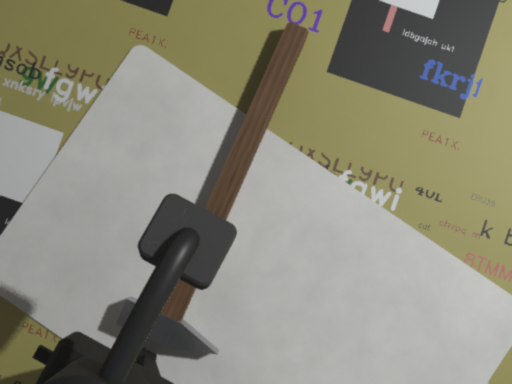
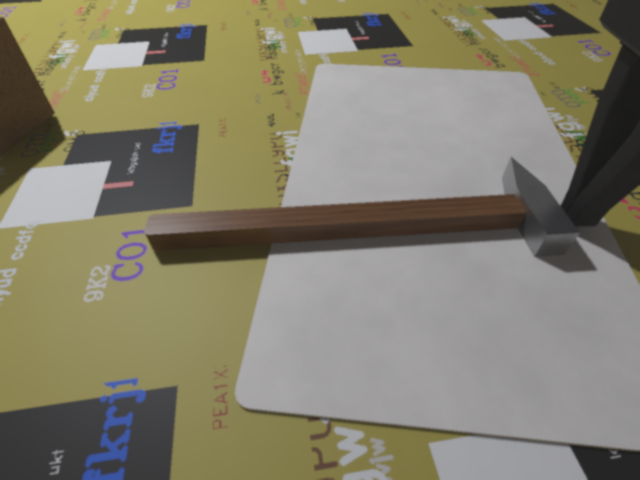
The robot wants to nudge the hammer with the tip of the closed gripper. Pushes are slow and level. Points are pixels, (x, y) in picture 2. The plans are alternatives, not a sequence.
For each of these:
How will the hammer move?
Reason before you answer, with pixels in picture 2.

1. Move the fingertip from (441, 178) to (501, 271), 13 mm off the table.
Center of mass: (500, 212)
Looking along the push, its line passes 27 mm right of the center of mass.
Pushing on the right turns it counterclockwise.
Answer: It slides, and turns counterclockwise by about 65° (seen from above).

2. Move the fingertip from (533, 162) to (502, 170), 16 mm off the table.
Center of mass: (500, 212)
Looking along the push, its line passes 32 mm right of the center of mass.
Pushing on the right turns it counterclockwise.
Answer: It slides, and turns counterclockwise by about 20° (seen from above).

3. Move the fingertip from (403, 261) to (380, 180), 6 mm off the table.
Center of mass: (500, 212)
Looking along the push, its line passes 76 mm left of the center of mass.
Pushing on the left turns it clockwise.
Answer: It slides, and turns clockwise by about 35° (seen from above).

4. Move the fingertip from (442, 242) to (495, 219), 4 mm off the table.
Center of mass: (500, 212)
The line of the push goes through the center of mass.
The fingertip meets that side 66° from head-on, so it slides along it, and the force ends up left of the center of mass.
That turns it clockwise.
Answer: It slides, and turns clockwise by about 15° (seen from above).

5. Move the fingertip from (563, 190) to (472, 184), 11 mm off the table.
Center of mass: (500, 212)
Looking along the push, its line passes 27 mm right of the center of mass.
Pushing on the right turns it counterclockwise.
Answer: It slides, and turns counterclockwise by about 30° (seen from above).
